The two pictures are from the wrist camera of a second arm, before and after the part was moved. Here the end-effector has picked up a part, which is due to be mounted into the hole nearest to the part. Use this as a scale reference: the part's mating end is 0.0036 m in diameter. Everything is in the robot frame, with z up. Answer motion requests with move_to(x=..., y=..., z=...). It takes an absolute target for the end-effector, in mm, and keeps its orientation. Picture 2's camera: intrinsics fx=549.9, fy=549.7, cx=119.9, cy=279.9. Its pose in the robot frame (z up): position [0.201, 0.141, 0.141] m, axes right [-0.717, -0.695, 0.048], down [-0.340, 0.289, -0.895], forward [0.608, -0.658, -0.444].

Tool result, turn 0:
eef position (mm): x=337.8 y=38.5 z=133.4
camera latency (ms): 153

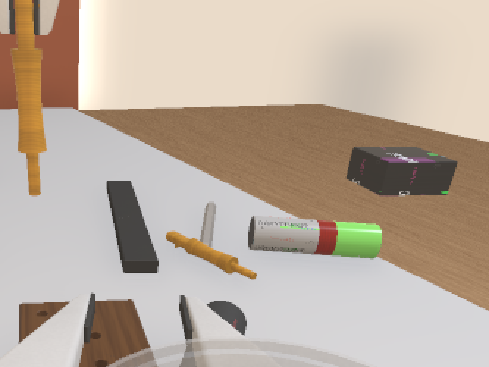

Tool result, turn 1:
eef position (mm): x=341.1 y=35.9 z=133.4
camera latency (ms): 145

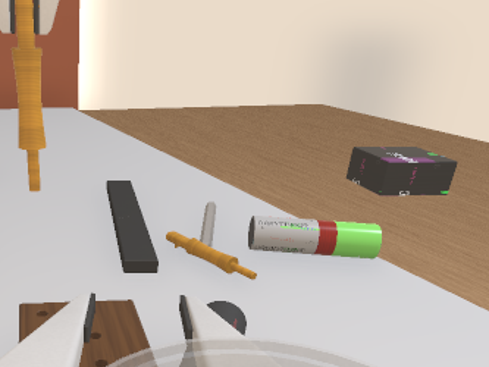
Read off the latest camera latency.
145 ms

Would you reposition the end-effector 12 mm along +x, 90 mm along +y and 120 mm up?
move_to(x=353.1, y=125.9, z=253.4)

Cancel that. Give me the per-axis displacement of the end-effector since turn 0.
x=3.3 y=-2.6 z=0.0
